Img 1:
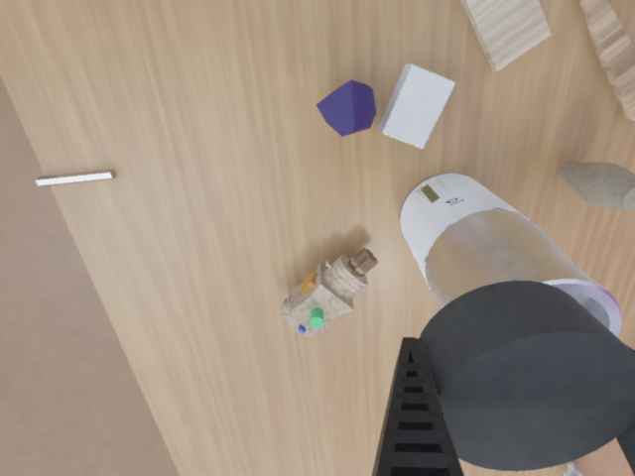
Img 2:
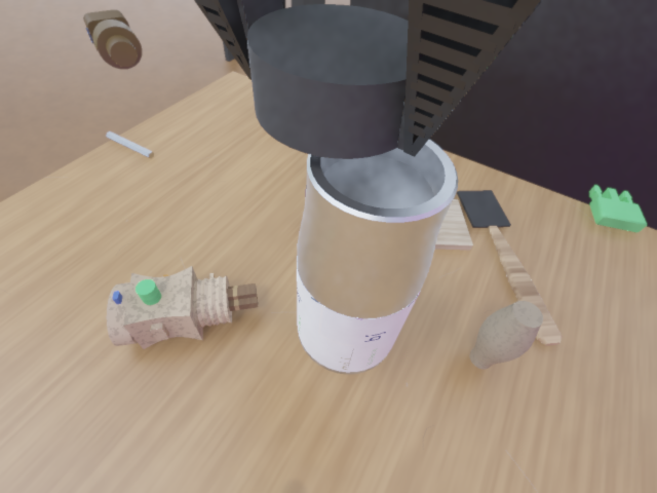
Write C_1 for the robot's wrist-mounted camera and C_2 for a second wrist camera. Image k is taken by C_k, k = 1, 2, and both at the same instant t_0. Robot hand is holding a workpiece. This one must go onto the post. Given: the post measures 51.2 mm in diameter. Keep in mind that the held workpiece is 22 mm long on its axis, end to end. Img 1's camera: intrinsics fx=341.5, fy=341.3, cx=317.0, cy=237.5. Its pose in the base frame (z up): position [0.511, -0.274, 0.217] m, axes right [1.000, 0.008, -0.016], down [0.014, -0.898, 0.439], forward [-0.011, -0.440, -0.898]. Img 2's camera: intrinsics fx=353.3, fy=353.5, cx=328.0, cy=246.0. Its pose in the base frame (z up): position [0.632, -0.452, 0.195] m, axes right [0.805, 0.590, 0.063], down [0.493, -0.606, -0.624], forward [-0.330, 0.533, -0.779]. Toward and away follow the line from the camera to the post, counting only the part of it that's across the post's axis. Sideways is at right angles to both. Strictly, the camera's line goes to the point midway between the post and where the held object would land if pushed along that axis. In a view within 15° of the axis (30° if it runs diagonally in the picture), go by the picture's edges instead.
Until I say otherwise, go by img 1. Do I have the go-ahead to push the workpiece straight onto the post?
No. Shift the workpiece 15 mm right and 18 mm to the far side. Then guide it straight on.
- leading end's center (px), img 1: (498, 350)
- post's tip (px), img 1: (547, 340)
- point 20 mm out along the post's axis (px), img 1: (585, 386)
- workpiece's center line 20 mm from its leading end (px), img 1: (531, 402)
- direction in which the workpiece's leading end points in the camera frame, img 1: [0.02, -0.44, 0.90]
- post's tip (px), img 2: (382, 164)
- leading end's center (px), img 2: (337, 108)
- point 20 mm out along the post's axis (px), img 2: (395, 109)
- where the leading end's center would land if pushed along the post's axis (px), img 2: (334, 132)
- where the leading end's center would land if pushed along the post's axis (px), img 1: (486, 330)
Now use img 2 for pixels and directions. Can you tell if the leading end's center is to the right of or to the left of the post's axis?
left
